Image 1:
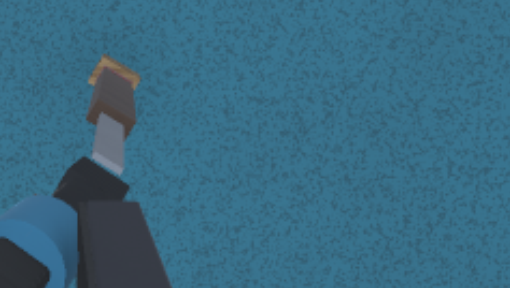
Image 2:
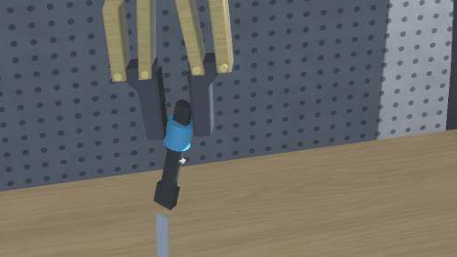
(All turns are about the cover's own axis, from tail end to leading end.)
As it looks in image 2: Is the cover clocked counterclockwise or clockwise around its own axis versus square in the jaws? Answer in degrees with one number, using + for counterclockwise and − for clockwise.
-31

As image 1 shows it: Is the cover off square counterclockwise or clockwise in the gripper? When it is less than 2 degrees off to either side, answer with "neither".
Clockwise

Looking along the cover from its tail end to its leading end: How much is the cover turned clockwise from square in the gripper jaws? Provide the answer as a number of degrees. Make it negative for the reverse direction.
31

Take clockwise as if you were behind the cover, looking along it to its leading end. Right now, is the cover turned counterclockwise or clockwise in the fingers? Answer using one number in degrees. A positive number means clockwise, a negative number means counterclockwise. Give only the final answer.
31

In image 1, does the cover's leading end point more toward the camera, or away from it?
Away
